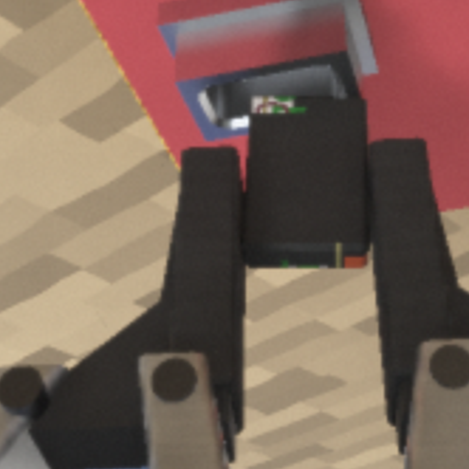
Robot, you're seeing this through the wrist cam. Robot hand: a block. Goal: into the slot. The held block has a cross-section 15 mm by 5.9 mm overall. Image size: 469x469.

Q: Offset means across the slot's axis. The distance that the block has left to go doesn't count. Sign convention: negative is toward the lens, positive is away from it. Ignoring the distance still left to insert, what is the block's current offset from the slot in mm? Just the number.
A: 1
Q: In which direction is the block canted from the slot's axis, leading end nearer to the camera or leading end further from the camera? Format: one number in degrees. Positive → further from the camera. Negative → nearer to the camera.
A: -3
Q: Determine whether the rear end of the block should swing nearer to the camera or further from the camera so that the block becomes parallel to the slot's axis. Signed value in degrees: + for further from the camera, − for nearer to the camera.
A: -3
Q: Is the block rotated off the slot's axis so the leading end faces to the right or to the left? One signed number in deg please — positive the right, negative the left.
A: 4
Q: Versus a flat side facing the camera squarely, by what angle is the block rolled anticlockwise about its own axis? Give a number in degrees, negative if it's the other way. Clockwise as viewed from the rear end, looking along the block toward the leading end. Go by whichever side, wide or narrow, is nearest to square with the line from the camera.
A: 2
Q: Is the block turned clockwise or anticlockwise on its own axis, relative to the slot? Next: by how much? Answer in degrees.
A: 12° clockwise
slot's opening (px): (273, 98)
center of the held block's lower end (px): (309, 106)
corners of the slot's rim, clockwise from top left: (201, 91), (330, 67), (342, 104), (219, 126)
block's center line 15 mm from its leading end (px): (306, 208)
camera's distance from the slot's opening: 12.9 cm
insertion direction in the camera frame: [-0.06, -0.77, 0.63]
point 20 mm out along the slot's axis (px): (276, 231)
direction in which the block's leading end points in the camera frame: [0.01, -0.81, 0.58]
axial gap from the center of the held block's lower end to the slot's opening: 1 mm
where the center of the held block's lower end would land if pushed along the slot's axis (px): (309, 102)
